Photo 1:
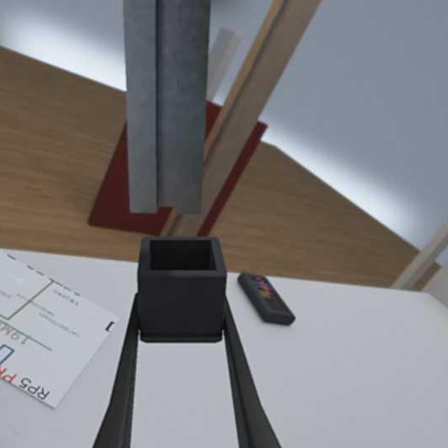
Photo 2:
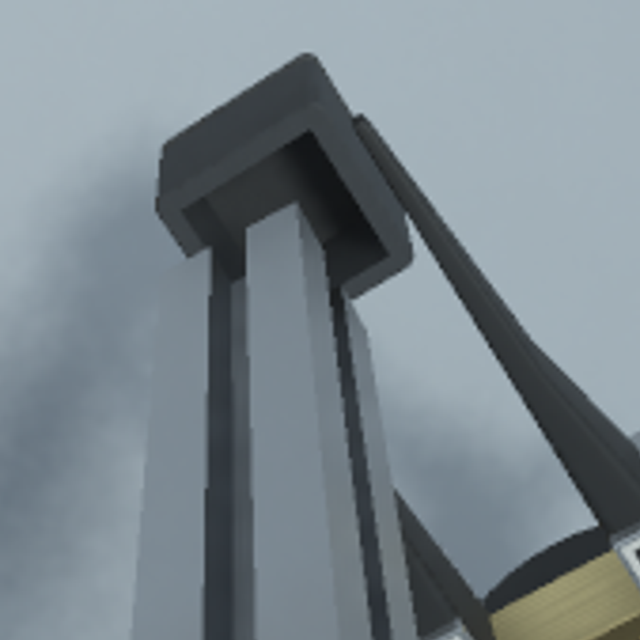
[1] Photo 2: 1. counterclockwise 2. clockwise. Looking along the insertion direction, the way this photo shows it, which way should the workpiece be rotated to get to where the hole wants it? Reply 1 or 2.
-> 1
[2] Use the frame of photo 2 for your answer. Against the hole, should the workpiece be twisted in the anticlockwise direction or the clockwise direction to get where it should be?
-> anticlockwise
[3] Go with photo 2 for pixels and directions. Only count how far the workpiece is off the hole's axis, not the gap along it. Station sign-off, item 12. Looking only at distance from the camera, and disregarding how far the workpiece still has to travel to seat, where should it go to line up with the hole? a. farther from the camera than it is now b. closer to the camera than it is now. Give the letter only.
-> b
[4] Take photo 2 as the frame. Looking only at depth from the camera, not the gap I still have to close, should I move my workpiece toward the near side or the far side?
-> Toward the near side.
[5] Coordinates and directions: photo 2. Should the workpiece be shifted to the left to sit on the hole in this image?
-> No
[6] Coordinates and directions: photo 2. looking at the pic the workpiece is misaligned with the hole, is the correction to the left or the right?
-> to the right
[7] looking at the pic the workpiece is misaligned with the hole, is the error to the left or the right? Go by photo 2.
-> to the left
